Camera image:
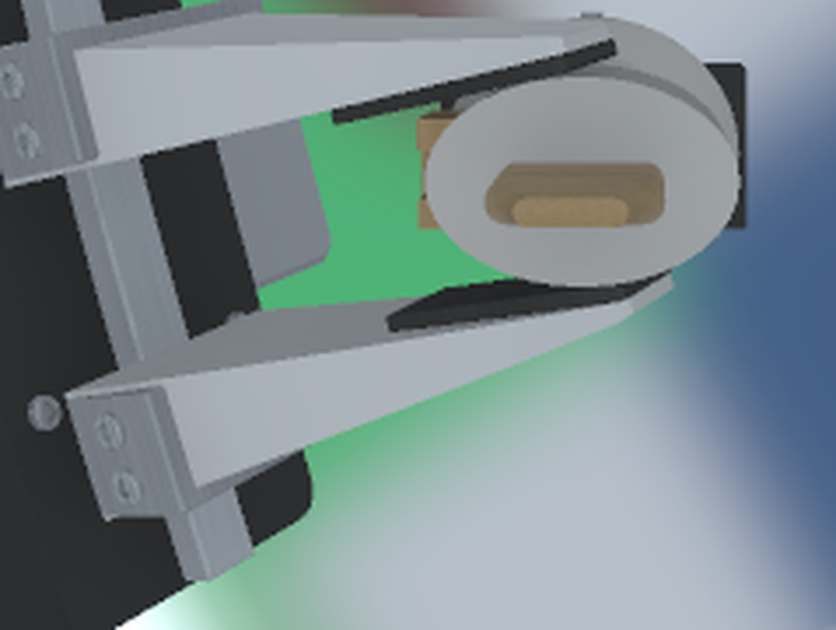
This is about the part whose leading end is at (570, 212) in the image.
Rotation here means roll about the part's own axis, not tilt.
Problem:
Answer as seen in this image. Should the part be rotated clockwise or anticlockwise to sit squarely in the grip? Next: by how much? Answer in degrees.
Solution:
14° anticlockwise

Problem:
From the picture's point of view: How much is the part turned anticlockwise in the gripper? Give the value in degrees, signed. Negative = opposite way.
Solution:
-14
